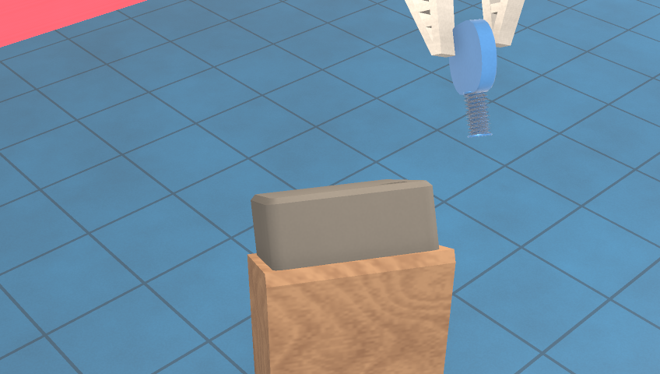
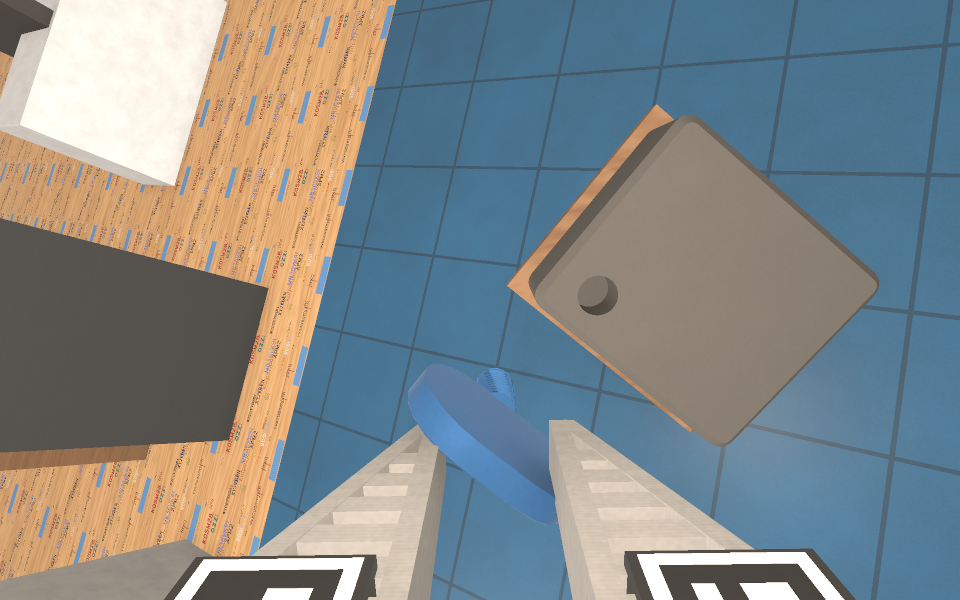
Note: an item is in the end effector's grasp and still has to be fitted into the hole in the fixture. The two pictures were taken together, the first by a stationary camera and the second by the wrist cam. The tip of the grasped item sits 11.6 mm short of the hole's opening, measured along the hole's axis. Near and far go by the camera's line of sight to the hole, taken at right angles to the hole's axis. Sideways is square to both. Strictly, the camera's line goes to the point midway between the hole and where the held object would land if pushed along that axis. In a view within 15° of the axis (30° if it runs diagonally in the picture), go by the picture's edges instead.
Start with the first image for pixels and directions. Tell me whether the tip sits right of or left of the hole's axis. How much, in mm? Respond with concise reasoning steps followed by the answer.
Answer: Tip at (480, 136), hole at (393, 183)
Gap along the axis ≈ 11.6 mm
Pushed straight in, it lands at (483, 173)
Its miss has a component of 90.8 px right
Scale that way ≈ 3.2 px/mm
Offset = 90.8 / 3.2 = 28.4 mm
Answer: Right, 28.4 mm
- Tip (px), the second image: (494, 385)
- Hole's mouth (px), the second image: (597, 295)
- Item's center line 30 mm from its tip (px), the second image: (496, 456)
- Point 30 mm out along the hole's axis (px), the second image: (635, 328)
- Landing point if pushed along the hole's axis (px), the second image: (494, 367)
